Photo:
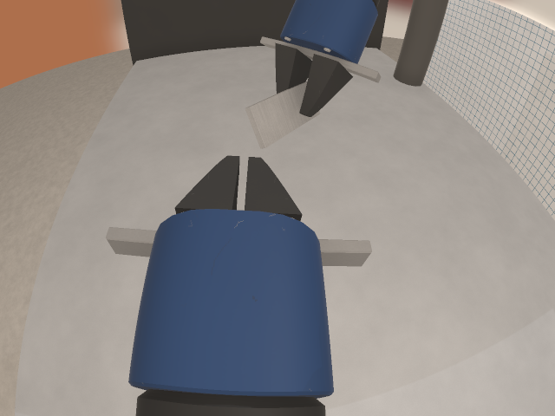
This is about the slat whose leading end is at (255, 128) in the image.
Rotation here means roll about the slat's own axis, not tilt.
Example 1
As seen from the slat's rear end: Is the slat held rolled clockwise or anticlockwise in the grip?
clockwise
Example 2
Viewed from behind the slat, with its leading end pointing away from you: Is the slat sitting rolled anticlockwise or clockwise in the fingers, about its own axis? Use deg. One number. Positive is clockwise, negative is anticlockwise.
31
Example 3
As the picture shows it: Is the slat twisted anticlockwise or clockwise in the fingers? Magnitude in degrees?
anticlockwise, 31 degrees
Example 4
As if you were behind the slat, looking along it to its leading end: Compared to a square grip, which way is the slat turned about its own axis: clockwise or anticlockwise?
clockwise
